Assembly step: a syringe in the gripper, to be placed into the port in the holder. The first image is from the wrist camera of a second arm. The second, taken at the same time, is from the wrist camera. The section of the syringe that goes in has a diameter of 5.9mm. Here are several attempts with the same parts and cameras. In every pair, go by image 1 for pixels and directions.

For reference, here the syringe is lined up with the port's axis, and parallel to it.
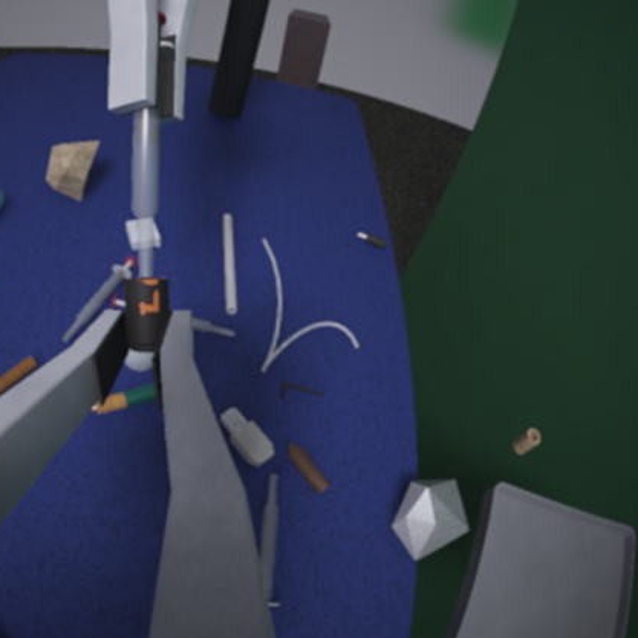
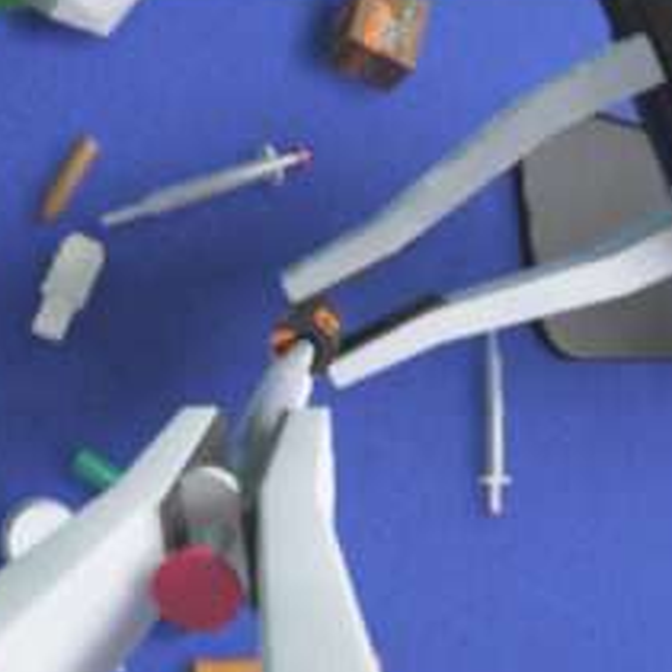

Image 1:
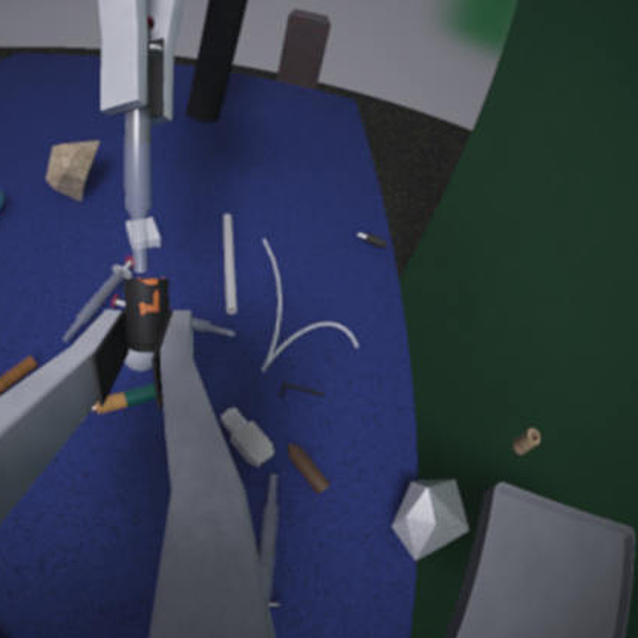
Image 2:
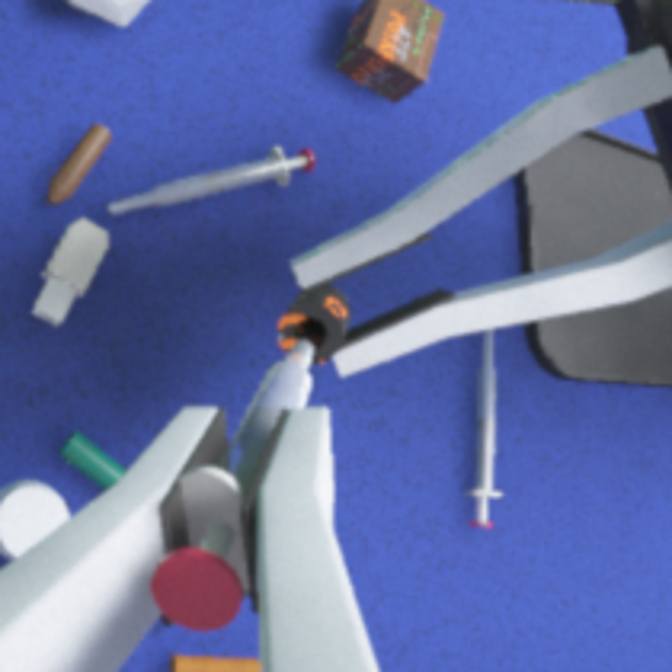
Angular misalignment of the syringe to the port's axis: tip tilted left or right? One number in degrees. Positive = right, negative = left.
2

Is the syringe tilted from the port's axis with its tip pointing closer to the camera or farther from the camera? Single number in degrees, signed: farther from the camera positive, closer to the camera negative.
-1

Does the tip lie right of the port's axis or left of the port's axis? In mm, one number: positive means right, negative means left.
-1.8

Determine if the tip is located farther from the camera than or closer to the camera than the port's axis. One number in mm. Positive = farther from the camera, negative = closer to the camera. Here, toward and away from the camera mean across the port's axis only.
3.4

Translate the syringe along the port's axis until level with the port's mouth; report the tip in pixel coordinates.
[141, 278]
